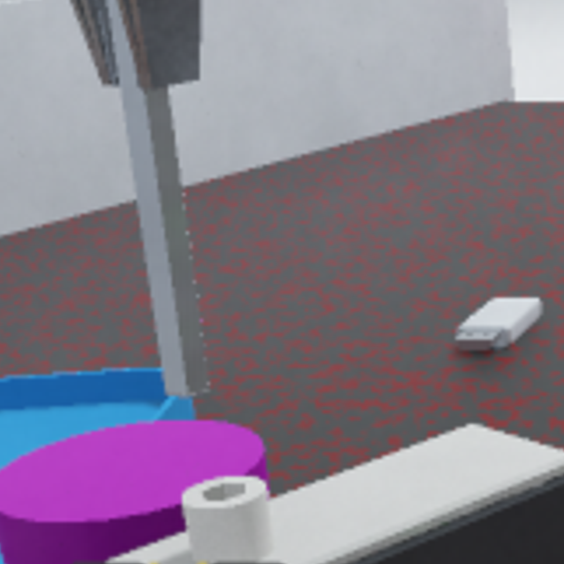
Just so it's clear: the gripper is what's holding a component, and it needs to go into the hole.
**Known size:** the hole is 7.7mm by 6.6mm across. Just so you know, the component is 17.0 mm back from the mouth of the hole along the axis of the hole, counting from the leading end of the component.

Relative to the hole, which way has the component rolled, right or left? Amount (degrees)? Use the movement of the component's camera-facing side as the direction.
Can't tell exactly from this view: somewhere between 9° left and 23° right. I'd look again from closer, or from another side.

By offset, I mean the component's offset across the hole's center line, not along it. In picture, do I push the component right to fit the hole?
Yes

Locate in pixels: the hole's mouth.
(223, 492)

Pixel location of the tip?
(188, 391)

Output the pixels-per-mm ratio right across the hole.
6.6

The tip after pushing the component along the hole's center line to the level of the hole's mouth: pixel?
(207, 498)

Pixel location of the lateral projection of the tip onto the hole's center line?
(204, 385)

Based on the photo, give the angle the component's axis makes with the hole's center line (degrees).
2°
